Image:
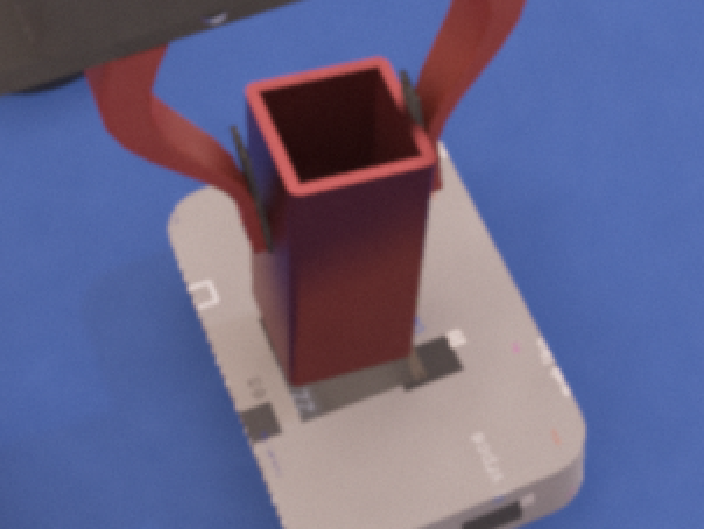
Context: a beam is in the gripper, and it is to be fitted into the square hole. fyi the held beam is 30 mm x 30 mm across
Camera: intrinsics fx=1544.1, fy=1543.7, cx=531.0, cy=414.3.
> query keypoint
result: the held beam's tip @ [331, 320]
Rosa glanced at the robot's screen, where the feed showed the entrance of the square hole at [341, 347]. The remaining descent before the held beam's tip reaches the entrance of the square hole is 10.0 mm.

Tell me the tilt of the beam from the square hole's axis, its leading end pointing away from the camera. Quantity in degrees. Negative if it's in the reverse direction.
-3
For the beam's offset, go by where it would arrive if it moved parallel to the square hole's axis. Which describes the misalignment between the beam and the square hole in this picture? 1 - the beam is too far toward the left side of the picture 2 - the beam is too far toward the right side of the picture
1
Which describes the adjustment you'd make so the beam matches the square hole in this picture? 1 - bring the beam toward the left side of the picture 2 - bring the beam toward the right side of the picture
2
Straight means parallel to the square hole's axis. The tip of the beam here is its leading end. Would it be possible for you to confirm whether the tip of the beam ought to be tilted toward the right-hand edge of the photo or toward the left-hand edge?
It ought to be tilted toward the right-hand edge.
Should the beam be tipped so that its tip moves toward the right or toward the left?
Its tip should move toward the right.
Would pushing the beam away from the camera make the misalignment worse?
Yes
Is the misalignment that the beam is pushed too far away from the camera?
Yes
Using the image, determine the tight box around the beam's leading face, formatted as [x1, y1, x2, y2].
[249, 256, 415, 389]
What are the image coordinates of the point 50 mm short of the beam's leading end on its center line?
[337, 178]
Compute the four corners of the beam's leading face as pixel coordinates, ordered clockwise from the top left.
[249, 286], [370, 256], [415, 354], [290, 389]
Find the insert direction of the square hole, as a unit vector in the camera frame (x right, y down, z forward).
[0.00, 0.47, 0.88]
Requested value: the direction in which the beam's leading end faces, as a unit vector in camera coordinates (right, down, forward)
[-0.13, 0.53, 0.84]
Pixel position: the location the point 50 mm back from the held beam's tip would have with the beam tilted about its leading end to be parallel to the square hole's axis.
[302, 192]
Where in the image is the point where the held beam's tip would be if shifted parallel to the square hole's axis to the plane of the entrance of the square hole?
[336, 342]
